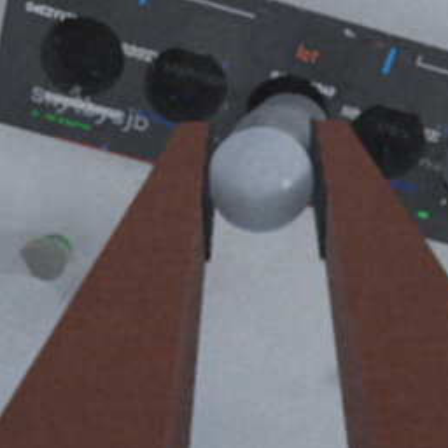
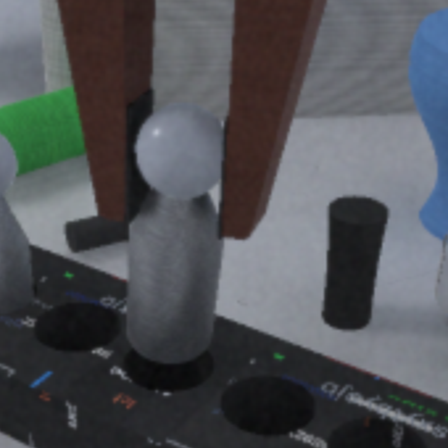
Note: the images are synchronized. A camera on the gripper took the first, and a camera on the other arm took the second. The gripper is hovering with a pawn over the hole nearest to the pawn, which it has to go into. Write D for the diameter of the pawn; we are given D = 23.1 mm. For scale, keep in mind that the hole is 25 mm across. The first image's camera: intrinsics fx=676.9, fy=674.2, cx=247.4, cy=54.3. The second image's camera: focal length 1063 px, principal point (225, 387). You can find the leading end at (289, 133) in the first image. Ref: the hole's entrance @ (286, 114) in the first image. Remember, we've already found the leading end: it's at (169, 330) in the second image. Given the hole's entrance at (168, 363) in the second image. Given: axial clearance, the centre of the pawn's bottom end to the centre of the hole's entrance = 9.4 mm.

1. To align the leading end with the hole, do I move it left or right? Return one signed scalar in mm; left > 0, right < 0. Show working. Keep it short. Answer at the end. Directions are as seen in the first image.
Leading end at (289, 133), hole at (286, 114)
Gap along the axis ≈ 9.4 mm
Pushed straight in, it lands at (287, 121)
Its miss has a component of 0.6 px right
Scale that way ≈ 3.33 px/mm
Offset = 0.6 / 3.33 = 0.2 mm
Answer: +0.2
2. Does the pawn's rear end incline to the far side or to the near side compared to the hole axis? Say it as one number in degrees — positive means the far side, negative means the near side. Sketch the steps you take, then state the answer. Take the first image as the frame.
Leading end at (289, 133)
50 mm back along its center line: (268, 167)
If it were straight, that would be at (299, 222)
The difference has a component of 54.1 px to the near side
At about 4.17 px/mm, that's 54.1 / 4.17 = 13.0 mm
Its rear end leans asin(13.0 / 50) = 15° that way, so its leading end points to the far side
Answer: -15
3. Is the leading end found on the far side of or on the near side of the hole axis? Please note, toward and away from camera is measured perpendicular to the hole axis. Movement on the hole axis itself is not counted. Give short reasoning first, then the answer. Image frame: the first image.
The first image: leading end at (289, 133), hole at (286, 114)
The second image: leading end at (169, 330), hole at (168, 363)
Let g be the gap along the axis, d the offset away from the first image's camera, and s the offset to the right in the first image
s ≈ 0.2 mm
In the first image it looks 5.4 mm out along the axis: 0.36 g + 0.93 d = 5.4
In the second image it looks 8.8 mm out along the axis: 0.8 g + 0.58 d + 0.12 s = 8.8
Solving: g = 9.4 mm, d = 2.2 mm
Answer: Far side
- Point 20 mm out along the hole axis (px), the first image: (289, 141)
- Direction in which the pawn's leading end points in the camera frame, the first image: [0.15, -0.03, 0.99]
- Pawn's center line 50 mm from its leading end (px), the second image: (179, 192)
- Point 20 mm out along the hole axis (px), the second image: (168, 301)
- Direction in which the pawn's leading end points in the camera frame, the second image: [-0.09, 0.59, 0.80]
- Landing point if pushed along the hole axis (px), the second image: (169, 359)
